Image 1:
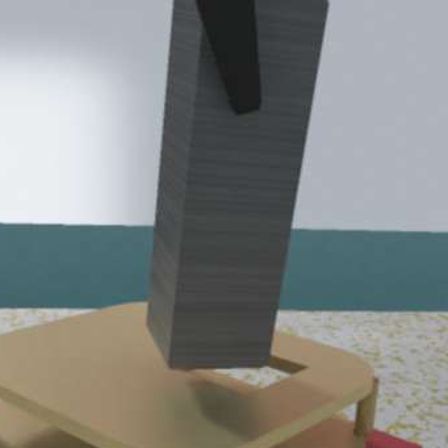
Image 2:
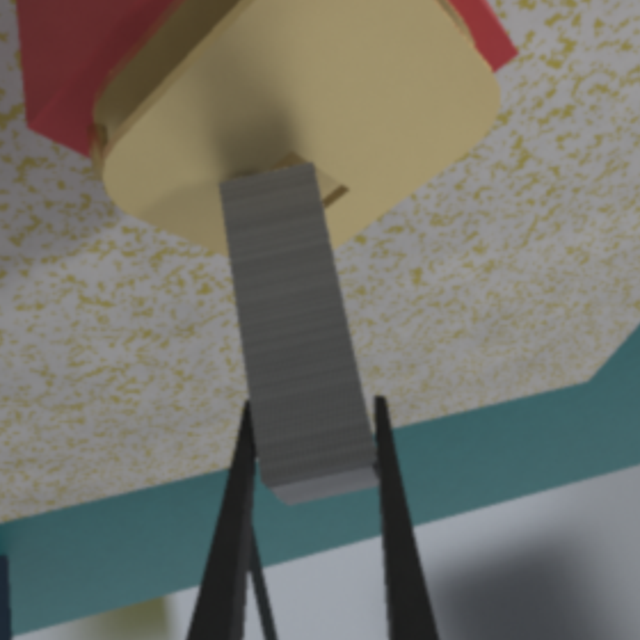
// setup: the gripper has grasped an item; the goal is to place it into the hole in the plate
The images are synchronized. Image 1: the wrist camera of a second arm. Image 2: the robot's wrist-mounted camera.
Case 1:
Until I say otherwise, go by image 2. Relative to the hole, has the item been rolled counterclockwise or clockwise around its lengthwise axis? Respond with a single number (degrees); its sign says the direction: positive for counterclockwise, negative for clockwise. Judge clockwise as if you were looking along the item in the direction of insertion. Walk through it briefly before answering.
Across its leading end, its midline runs from (234, 205) to (314, 187)
Matched to the hole, that would run from (245, 216) to (305, 175)
So it's rolled about 31° clockwise
Answer: -31
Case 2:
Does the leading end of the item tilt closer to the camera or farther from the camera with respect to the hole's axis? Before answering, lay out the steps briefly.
Leading end at (274, 196)
50 mm back along its center line: (307, 378)
If it were straight, that would be at (326, 367)
The difference has a component of 6.4 px farther from the camera
At about 1.94 px/mm, that's 6.4 / 1.94 = 3.3 mm
Its tail end leans asin(3.3 / 50) = 4° that way, so its leading end points closer to the camera
Answer: Closer
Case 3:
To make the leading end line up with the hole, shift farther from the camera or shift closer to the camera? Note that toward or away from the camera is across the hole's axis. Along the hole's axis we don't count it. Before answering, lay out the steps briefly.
Image 2: leading end at (274, 196), hole at (289, 198)
Image 1: leading end at (204, 349), hole at (239, 366)
Let g be the gap along the axis, d the offset away from image 2's camera, and s the offset to the right in image 2
s ≈ -3.5 mm
In image 2 it looks -1.5 mm out along the axis: 0.77 g + 0.64 d + 0.01 s = -1.5
In image 1 it looks -8.2 mm across the axis (right is positive): 0.95 d - 0.33 s = -8.2
Solving: g = 6.3 mm, d = -9.8 mm
Answer: Farther
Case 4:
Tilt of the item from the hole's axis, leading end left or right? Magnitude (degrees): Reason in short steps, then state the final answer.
Leading end at (274, 196)
50 mm back along its center line: (307, 378)
If it were straight, that would be at (326, 367)
The difference has a component of 22.1 px left
At about 4.54 px/mm, that's 22.1 / 4.54 = 4.9 mm
Its tail end leans asin(4.9 / 50) = 6° that way, so its leading end points right
Answer: 6 degrees right
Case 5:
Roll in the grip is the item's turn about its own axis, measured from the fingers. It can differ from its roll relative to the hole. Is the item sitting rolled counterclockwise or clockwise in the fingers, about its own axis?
Counterclockwise
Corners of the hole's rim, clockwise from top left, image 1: (167, 365), (233, 343), (309, 367), (245, 394)
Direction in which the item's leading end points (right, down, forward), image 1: [-0.13, 0.88, 0.45]
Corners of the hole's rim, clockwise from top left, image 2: (225, 207), (291, 150), (350, 189), (287, 239)
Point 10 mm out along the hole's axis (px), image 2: (298, 226)
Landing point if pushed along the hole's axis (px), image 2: (268, 178)
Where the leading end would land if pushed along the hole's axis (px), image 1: (203, 374)
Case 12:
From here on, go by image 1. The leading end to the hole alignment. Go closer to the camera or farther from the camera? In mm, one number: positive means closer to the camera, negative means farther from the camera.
-6.3
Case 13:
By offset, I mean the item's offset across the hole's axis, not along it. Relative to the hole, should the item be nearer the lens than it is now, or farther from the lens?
Farther
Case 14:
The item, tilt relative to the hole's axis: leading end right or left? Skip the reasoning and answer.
Left
